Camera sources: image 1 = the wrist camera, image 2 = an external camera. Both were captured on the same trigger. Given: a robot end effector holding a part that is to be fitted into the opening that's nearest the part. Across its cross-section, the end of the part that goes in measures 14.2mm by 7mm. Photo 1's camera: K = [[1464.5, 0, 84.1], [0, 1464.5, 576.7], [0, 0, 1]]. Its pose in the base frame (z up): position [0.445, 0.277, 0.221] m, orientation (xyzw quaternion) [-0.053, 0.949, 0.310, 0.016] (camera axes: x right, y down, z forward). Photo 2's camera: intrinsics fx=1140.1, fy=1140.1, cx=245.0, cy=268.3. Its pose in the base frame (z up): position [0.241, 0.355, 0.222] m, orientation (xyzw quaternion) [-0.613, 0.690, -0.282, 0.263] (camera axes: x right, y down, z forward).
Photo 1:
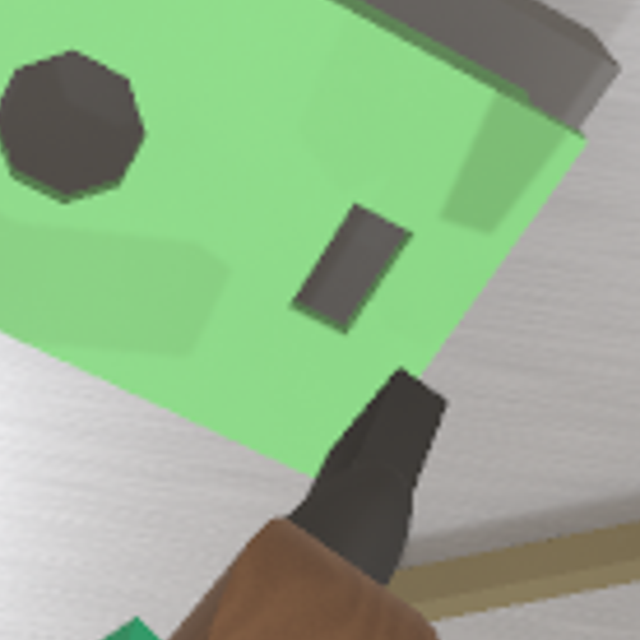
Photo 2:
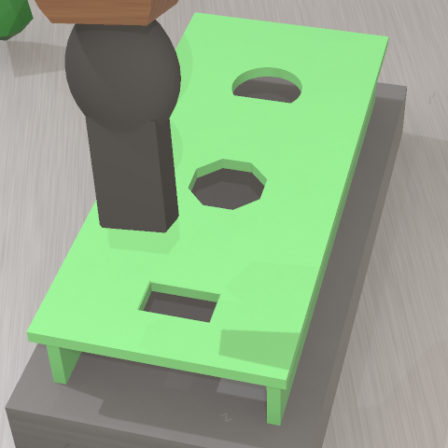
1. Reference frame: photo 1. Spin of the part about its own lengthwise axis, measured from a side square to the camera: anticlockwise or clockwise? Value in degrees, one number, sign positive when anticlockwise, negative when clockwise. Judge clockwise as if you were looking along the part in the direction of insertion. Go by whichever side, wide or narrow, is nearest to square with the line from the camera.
-15
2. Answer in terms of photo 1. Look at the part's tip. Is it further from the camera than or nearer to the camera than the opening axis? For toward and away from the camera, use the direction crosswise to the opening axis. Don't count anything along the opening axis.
further
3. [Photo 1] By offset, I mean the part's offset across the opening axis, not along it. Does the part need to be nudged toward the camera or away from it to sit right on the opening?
Toward it
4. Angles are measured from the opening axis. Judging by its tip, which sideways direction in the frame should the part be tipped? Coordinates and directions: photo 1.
Left
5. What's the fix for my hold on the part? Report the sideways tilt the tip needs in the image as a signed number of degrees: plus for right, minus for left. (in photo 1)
-17°
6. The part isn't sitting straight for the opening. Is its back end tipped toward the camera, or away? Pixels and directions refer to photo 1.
Toward
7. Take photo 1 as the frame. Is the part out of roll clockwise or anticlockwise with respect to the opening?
clockwise
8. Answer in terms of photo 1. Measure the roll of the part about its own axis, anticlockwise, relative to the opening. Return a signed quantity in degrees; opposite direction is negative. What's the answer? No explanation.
-3
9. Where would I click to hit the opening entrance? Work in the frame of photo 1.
[350, 271]
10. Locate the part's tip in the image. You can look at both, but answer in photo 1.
[388, 423]
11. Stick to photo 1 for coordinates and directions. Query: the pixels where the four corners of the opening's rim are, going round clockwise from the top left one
[354, 203], [413, 234], [346, 335], [289, 307]
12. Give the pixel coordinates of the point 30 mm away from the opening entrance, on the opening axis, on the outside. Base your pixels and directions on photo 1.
[372, 382]
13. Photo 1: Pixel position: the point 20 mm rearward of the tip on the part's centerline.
[350, 508]
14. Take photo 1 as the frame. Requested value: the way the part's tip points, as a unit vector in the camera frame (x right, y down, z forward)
[0.36, -0.54, 0.76]
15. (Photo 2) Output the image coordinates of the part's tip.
[139, 223]
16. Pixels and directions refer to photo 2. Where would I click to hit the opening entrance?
[179, 301]
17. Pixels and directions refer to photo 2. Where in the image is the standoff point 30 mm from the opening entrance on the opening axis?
[170, 197]
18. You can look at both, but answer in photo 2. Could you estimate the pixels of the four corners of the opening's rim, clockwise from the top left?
[150, 281], [220, 293], [209, 321], [138, 309]
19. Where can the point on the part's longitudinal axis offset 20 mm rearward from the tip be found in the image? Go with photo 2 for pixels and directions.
[128, 128]
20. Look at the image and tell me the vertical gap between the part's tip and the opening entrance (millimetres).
27
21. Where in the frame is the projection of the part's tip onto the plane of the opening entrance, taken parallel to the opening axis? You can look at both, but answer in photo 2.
[150, 315]
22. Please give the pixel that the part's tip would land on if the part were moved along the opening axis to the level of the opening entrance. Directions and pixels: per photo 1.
[367, 320]
